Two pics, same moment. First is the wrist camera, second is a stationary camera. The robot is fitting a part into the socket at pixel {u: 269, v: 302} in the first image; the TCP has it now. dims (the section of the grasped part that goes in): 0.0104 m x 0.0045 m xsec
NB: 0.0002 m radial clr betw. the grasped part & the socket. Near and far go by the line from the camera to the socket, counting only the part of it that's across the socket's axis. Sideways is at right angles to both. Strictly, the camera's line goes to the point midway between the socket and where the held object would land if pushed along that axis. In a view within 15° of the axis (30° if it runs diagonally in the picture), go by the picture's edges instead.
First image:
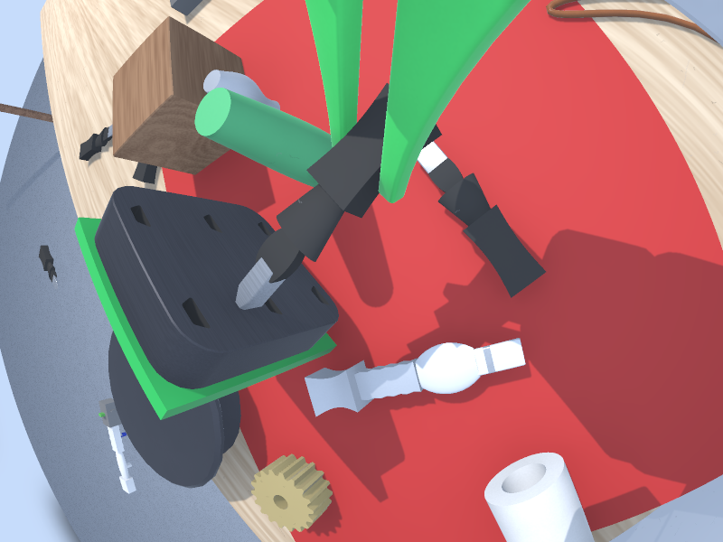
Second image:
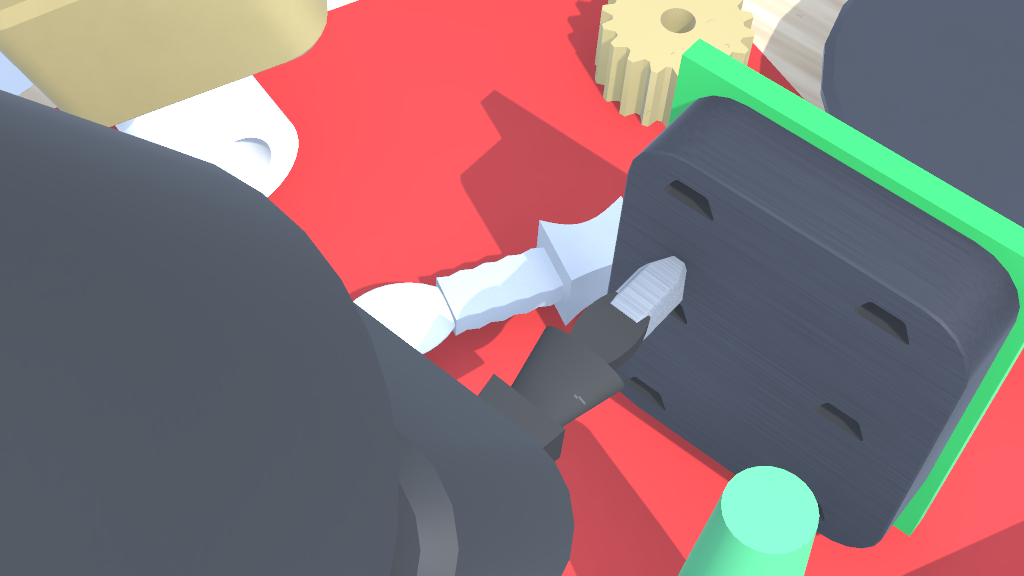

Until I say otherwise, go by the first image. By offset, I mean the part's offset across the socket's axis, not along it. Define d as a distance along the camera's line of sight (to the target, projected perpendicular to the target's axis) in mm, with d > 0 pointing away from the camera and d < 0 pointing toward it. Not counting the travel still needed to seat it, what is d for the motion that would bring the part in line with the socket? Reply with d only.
13
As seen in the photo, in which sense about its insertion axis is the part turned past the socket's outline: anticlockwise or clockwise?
clockwise
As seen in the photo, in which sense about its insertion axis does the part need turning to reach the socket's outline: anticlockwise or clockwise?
anticlockwise
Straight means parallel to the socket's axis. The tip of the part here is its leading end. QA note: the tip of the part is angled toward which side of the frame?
Left
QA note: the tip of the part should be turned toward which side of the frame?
Right
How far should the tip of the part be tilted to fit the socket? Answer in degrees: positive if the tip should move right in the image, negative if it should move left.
+1.9°
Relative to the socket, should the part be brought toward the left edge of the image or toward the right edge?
It should be brought toward the right edge.
